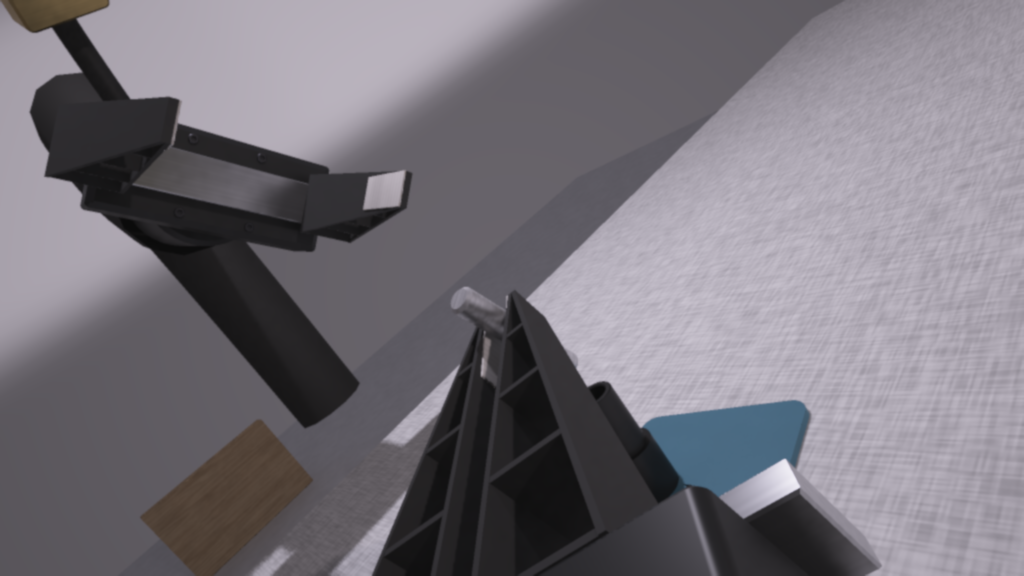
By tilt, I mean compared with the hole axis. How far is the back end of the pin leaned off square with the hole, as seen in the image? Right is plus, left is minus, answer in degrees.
-17°
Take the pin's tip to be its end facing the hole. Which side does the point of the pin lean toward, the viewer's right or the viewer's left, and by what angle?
The viewer's right, 17°
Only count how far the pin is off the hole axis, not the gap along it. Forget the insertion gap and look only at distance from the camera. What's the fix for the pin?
Move it toward the camera.
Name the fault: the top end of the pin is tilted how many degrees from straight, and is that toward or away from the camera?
26 degrees toward the camera
